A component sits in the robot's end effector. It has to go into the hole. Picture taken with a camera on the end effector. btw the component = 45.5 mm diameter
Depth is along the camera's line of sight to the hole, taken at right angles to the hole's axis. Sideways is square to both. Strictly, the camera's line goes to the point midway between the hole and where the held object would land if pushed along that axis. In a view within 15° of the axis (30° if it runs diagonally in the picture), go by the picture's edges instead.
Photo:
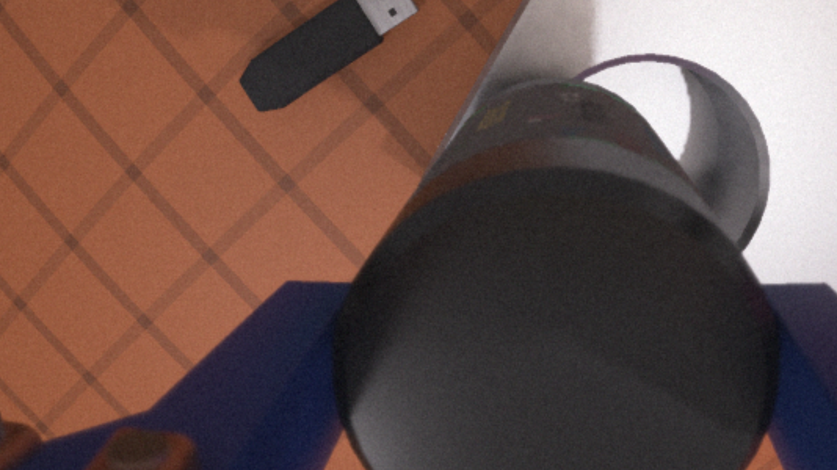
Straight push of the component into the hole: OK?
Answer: Not yet. Swing the component's back end 2° right and 3° away from the camera, pivoting on its leading end. Move the component 17.7 mm right and 10.0 mm away from the camera. Then slide it straight in.

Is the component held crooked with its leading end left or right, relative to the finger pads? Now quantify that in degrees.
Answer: 0°
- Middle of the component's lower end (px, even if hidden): (556, 190)
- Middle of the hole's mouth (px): (646, 183)
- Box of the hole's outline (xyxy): [526, 63, 762, 294]
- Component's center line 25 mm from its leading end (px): (556, 224)
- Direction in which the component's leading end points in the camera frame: [0.05, -0.23, 0.97]
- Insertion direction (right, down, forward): [-0.01, -0.27, 0.96]
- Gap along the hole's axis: 11.7 mm
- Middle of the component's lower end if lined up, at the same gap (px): (656, 199)
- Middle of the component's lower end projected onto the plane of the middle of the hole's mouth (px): (553, 175)
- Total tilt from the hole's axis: 4°
